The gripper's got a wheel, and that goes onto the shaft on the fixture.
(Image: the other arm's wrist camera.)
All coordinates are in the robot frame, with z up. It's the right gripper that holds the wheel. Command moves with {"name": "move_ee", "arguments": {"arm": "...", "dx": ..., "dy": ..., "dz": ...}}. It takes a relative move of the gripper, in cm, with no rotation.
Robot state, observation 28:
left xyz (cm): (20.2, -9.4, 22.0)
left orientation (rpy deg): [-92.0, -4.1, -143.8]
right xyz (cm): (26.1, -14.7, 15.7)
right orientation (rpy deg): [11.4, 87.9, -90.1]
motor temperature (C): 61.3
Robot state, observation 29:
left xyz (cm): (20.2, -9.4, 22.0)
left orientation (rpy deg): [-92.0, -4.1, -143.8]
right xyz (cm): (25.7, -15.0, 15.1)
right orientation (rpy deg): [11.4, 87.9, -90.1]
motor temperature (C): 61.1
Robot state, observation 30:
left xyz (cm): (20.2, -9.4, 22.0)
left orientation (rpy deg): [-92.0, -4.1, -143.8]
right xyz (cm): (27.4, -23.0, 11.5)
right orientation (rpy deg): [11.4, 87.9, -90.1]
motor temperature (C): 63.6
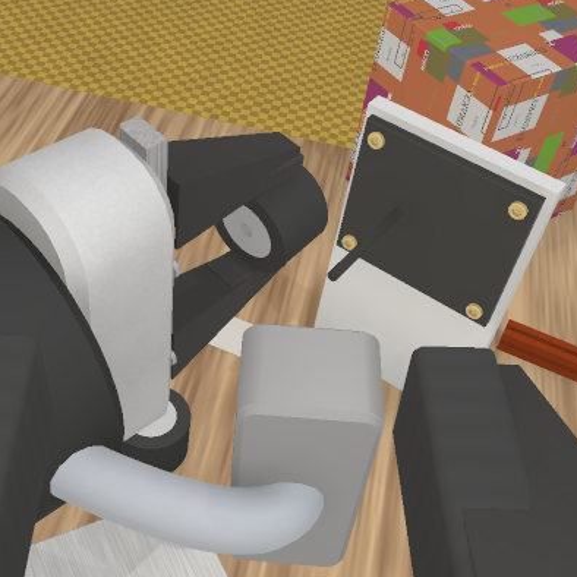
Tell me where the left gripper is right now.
(20.2, -9.4, 22.0)
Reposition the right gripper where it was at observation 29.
{"name": "move_ee", "arguments": {"arm": "right", "dx": -1.7, "dy": 8.0, "dz": 3.6}}
